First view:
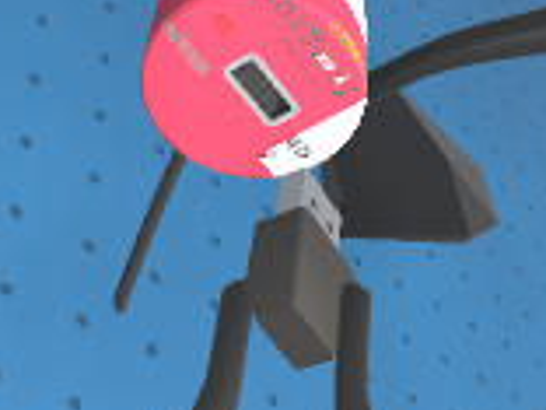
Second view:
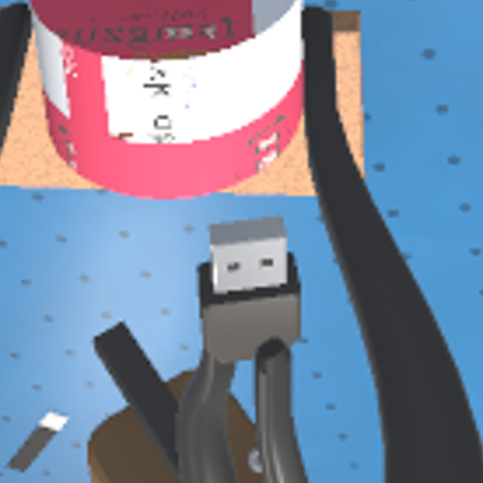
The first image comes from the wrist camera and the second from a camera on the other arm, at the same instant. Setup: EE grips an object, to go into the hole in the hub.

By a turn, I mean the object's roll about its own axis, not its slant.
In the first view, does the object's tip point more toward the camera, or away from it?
Away

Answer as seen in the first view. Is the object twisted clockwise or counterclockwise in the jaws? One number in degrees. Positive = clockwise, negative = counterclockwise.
-26.3

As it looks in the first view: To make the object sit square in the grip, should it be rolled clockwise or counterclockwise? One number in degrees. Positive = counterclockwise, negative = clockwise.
-26.3

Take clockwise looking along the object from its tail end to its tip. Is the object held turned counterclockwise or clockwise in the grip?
Counterclockwise

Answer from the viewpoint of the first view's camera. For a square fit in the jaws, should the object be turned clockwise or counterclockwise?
Clockwise
